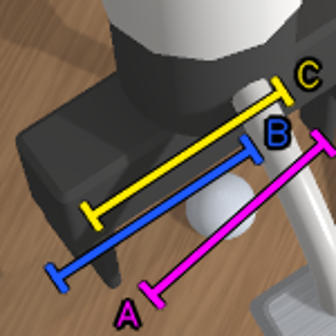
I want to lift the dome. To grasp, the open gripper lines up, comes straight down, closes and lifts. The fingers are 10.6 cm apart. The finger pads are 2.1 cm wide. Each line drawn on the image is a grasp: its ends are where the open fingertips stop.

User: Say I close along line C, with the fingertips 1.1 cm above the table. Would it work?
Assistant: No
